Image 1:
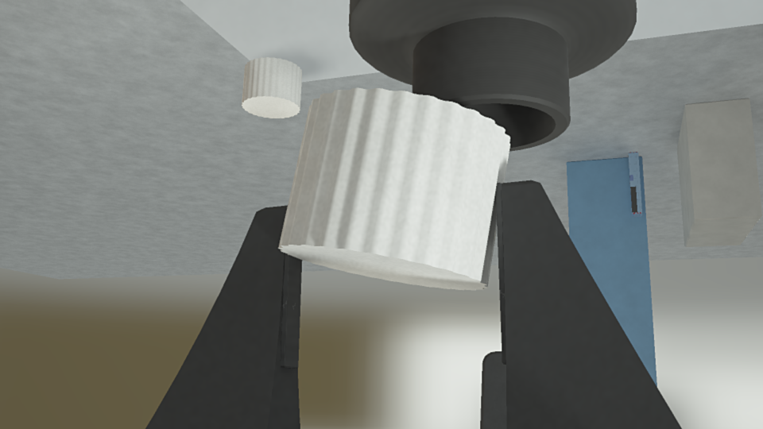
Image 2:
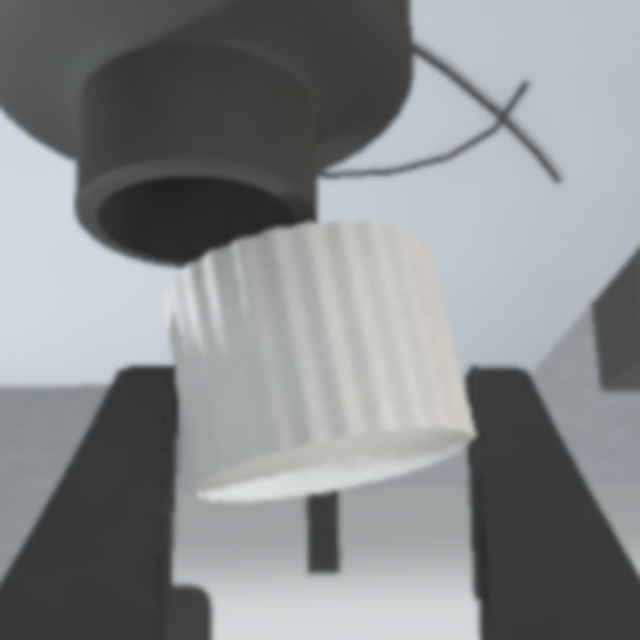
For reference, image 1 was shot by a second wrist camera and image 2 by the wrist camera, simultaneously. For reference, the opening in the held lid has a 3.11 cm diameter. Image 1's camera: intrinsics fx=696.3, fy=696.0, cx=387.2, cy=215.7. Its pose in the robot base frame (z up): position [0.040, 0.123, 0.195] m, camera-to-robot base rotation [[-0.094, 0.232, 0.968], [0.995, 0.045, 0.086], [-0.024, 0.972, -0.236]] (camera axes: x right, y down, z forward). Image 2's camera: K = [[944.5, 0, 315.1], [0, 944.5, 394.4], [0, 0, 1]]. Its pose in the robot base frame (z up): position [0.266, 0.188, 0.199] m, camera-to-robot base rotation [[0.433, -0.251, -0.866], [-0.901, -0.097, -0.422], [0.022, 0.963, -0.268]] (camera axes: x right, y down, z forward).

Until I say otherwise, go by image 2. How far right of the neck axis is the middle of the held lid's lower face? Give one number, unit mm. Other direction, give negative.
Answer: 13.0

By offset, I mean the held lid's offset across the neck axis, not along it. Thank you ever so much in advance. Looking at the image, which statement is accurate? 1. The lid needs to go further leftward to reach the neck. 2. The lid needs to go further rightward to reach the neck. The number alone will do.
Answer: 1

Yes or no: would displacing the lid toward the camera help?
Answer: Yes

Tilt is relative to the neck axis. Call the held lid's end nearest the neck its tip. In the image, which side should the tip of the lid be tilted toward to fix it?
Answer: Right

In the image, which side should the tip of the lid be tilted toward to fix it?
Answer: Right
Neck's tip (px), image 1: [489, 128]
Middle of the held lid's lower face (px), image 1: [409, 129]
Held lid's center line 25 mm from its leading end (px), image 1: [383, 264]
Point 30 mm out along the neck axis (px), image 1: [491, 284]
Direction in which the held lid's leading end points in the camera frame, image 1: [0.18, -0.97, 0.19]
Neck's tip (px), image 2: [198, 224]
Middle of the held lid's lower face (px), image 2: [298, 283]
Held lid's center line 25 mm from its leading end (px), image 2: [333, 461]
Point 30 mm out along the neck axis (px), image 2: [195, 461]
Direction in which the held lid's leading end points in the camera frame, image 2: [-0.19, -0.95, 0.25]
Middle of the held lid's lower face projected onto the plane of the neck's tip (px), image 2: [298, 261]
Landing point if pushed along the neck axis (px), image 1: [409, 112]

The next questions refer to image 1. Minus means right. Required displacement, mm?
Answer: -15.0 mm

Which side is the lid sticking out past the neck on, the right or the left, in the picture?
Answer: left

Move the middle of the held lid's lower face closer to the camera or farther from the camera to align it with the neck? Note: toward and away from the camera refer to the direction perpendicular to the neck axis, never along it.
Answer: Farther

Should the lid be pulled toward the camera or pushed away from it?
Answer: pushed
